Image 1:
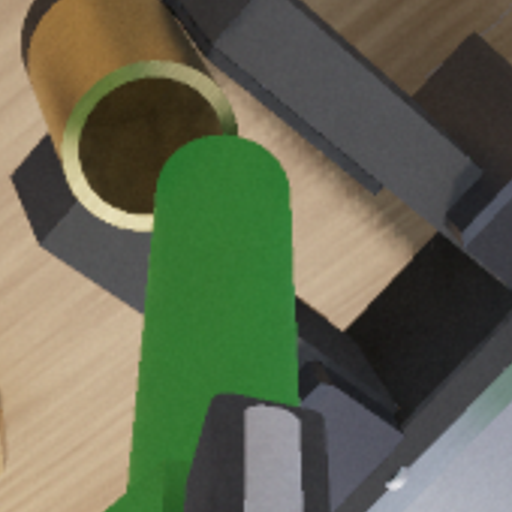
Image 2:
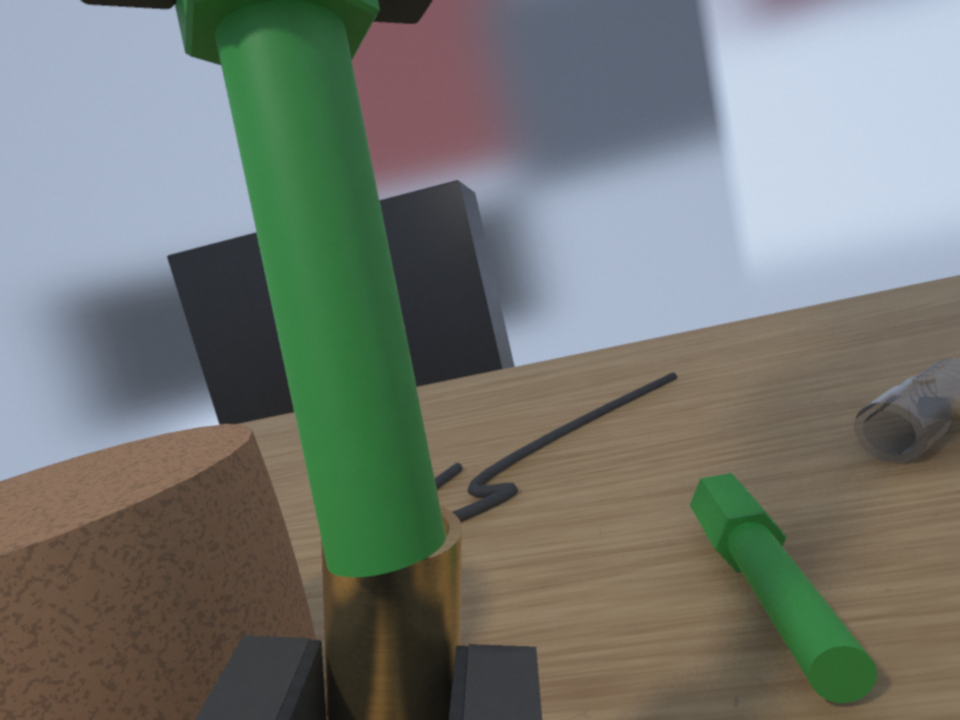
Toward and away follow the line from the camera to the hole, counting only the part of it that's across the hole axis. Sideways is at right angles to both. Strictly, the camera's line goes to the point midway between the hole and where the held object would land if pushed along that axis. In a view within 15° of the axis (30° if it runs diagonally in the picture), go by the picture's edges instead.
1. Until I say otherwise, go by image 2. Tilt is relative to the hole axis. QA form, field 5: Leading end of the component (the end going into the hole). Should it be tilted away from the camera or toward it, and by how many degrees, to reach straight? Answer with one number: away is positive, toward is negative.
10°
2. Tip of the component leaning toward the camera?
Yes
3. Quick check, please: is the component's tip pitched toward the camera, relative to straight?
Yes
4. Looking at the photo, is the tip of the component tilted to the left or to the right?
To the right.
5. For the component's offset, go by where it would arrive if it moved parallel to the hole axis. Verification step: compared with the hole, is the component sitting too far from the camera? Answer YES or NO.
NO
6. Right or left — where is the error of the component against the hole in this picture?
Left
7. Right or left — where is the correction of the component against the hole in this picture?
Right
